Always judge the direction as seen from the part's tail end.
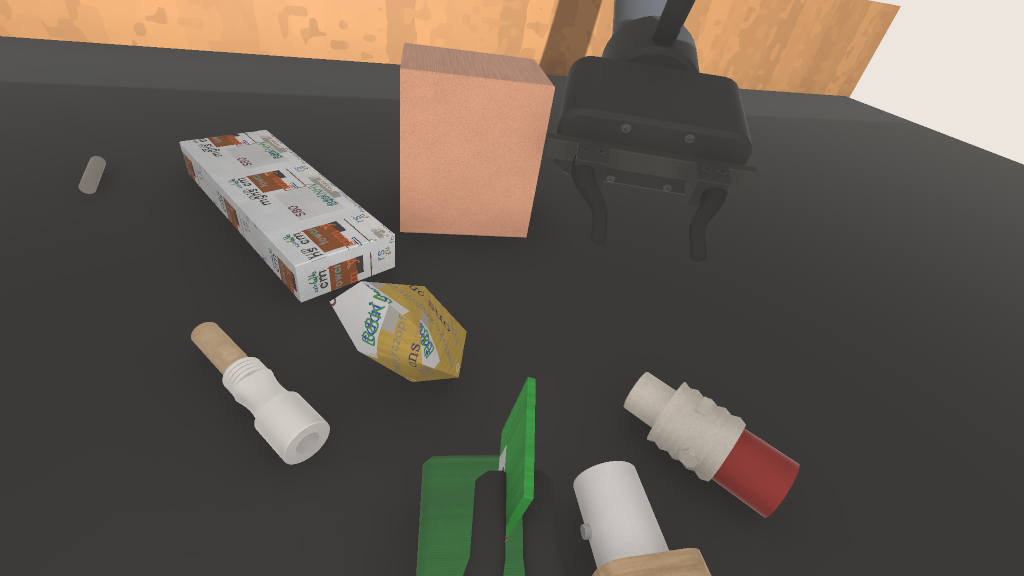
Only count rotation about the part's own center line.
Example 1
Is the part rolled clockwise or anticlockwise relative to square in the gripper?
clockwise
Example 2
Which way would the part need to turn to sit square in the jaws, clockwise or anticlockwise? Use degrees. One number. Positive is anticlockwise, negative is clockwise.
17
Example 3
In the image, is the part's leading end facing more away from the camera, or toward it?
away
